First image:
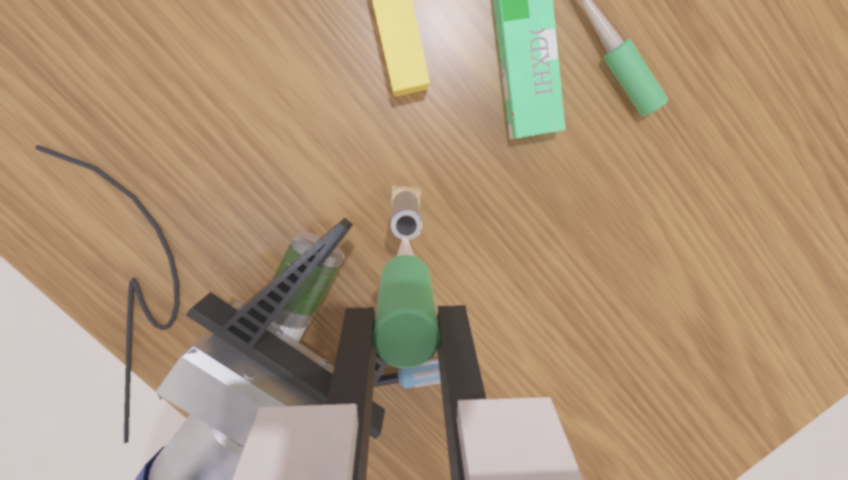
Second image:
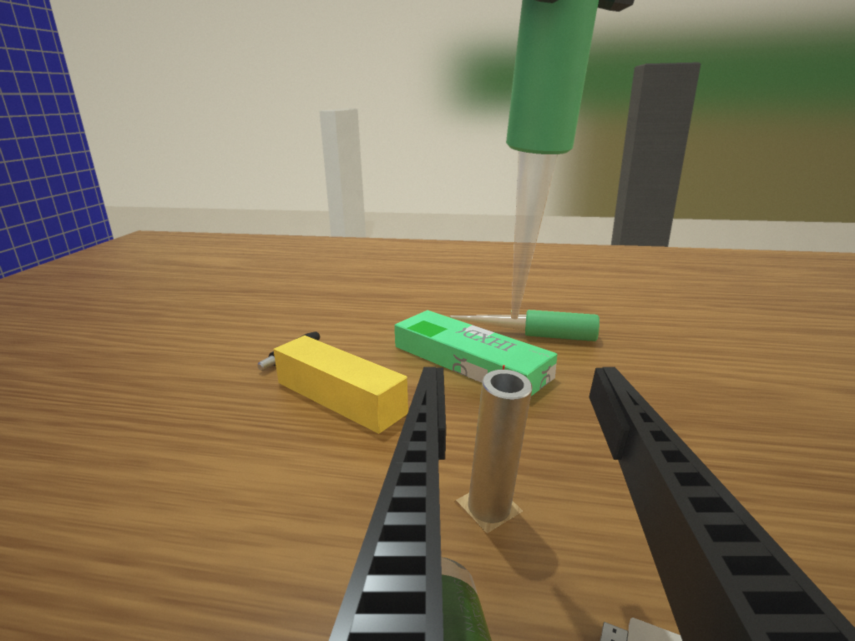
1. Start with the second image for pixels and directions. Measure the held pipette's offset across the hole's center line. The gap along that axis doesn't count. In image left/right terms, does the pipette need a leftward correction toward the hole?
No
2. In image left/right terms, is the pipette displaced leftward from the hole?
Yes
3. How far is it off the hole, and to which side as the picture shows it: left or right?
0.8 mm to the left
